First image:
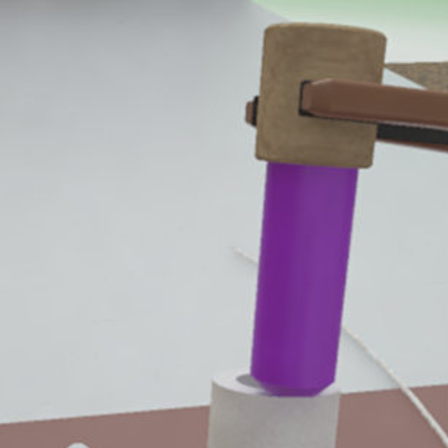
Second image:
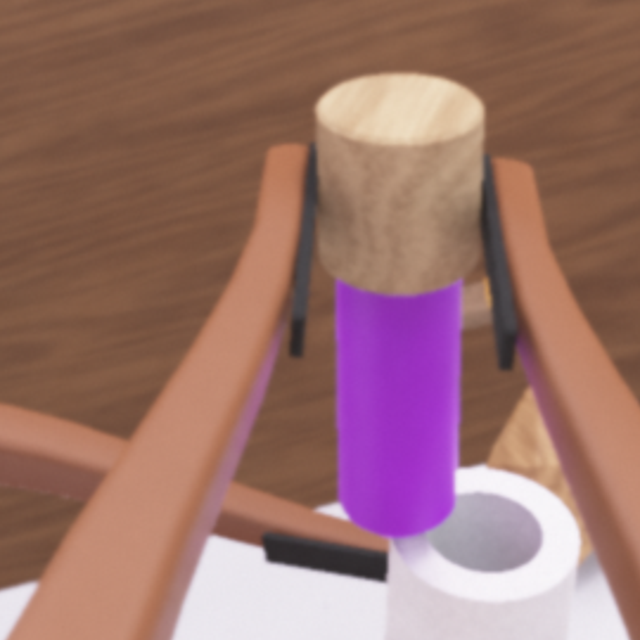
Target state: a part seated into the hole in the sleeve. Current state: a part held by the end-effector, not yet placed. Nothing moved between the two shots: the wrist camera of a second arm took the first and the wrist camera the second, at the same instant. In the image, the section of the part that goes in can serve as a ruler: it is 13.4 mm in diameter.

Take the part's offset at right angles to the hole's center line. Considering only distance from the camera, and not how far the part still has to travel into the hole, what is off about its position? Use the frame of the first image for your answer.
It is too close to the camera
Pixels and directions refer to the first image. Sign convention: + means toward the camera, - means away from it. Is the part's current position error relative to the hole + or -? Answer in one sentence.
The error is +.
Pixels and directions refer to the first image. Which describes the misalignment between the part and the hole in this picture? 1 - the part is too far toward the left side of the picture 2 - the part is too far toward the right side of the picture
2
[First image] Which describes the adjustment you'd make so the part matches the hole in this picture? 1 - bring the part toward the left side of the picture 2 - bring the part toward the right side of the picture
1
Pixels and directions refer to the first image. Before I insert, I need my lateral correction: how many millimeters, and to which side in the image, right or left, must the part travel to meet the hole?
2.5 mm, left
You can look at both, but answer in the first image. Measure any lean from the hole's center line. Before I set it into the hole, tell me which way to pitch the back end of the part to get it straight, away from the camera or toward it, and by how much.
Away from the camera by 2°
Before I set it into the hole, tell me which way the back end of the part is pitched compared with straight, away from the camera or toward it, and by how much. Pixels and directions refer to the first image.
Toward the camera by 2°
